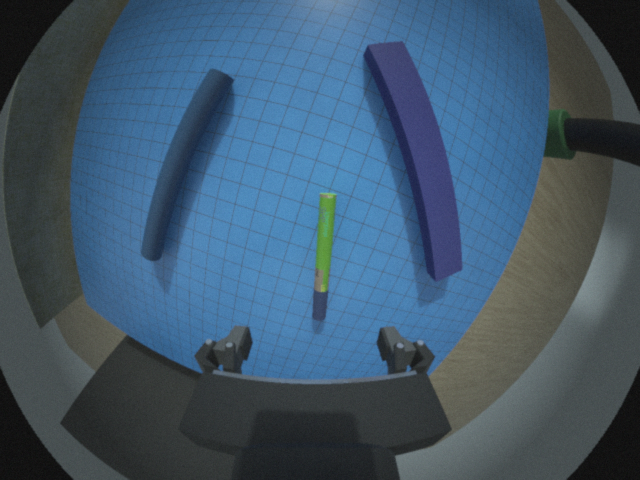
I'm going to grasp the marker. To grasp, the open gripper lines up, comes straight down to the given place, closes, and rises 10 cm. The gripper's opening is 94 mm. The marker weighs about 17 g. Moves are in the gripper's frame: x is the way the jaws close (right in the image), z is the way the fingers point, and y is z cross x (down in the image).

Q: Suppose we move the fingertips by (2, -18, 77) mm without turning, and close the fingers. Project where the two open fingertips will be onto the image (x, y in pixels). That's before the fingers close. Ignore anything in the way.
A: (270, 268) and (363, 268)

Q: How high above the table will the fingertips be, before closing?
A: 16 mm

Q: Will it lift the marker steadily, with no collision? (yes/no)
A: no
